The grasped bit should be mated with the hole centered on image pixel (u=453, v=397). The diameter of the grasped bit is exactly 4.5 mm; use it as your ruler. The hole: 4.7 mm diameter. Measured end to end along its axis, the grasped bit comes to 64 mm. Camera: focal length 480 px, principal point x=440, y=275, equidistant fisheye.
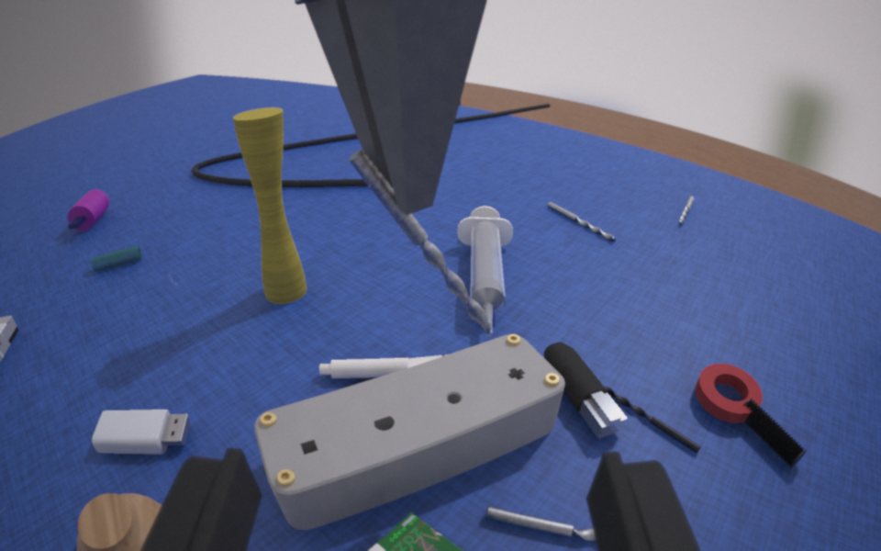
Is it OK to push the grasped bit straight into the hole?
Not yet. Swing the grasped bit's rear end 33.3° to the right and 3.6° away from the viewer, pivoting on its bottom. Move the grasped bit 9.5 mm to the left. Then push it straight in.
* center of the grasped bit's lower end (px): x=488, y=328
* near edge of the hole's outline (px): x=453, y=402
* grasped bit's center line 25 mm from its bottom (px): x=442, y=268
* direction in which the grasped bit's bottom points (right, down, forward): [0.55, 0.71, 0.45]
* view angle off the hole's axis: 43.2°
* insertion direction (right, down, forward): [-0.01, 0.85, 0.53]
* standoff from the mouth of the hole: 30.2 mm
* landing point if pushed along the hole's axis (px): x=482, y=398
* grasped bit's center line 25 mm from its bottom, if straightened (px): x=494, y=255
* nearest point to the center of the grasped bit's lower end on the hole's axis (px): x=456, y=327
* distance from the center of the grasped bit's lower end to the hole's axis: 9.5 mm
